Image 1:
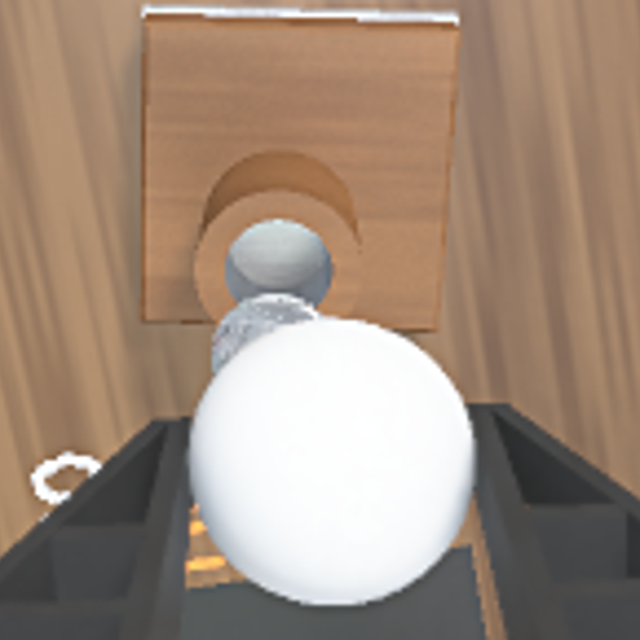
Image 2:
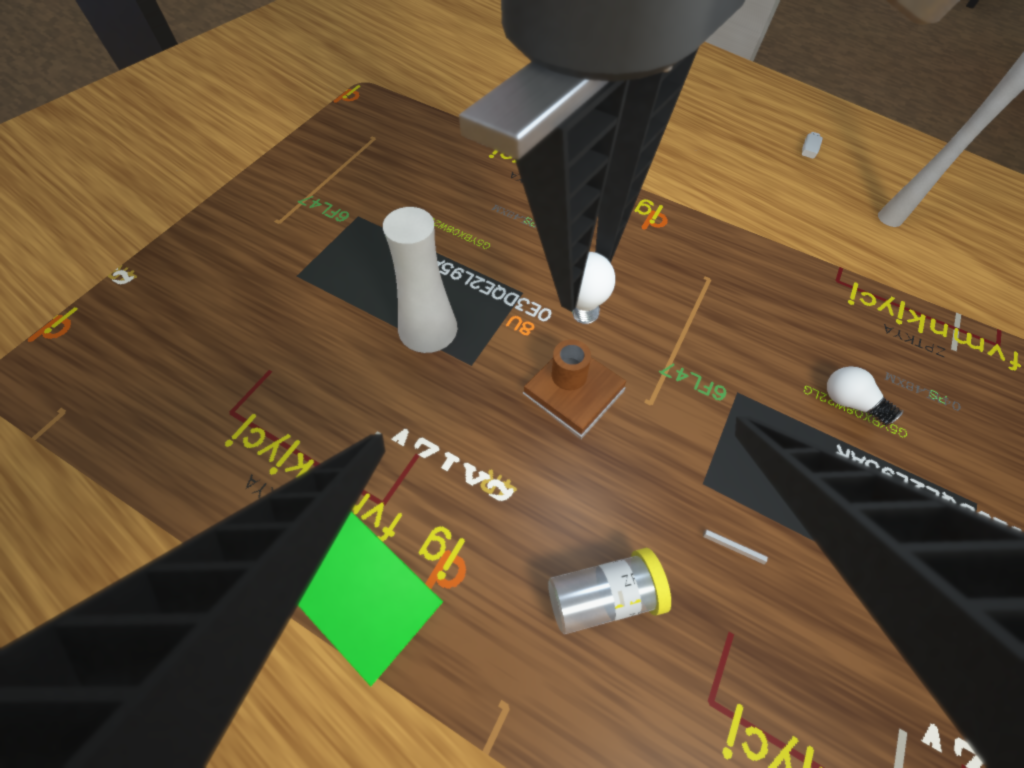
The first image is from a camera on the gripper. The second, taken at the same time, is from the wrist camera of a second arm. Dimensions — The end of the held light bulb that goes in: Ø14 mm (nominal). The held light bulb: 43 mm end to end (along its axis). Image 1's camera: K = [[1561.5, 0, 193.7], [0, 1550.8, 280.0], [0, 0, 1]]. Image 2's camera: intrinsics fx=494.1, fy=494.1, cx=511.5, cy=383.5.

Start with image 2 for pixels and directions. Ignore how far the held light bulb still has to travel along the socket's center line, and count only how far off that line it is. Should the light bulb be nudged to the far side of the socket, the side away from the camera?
Yes
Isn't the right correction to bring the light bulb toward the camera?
No
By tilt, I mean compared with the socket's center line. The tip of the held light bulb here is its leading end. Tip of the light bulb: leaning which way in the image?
Right
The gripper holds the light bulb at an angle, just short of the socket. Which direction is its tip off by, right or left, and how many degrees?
Right, 4 degrees
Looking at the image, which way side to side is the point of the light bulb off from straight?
Right
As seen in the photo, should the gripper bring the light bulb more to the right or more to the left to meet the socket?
It should bring it more to the left.
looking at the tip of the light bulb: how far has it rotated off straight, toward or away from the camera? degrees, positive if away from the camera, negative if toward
+10°
